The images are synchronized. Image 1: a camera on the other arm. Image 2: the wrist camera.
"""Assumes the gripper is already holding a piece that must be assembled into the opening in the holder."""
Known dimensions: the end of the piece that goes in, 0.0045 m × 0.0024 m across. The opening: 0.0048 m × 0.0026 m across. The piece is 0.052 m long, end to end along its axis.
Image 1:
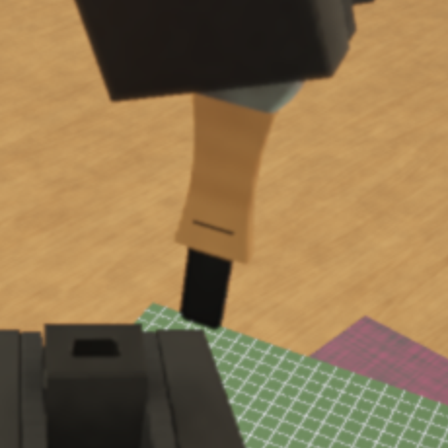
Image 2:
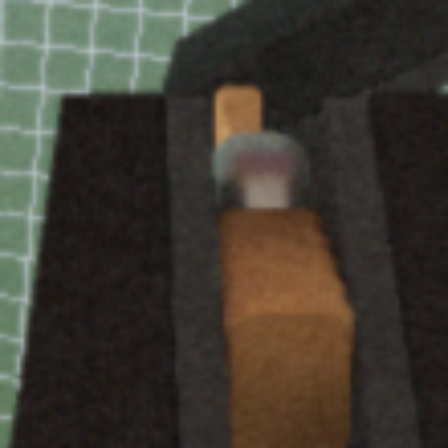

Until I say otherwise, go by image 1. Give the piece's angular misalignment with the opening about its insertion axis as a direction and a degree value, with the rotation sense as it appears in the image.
clockwise 28 deg
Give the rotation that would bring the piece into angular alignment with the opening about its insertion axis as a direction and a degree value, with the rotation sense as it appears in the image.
anticlockwise 28 deg
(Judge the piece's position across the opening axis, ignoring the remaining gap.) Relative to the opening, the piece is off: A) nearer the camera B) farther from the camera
B
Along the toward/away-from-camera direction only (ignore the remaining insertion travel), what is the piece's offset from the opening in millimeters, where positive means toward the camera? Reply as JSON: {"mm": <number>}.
{"mm": -5.3}
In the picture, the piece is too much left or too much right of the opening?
Too much right
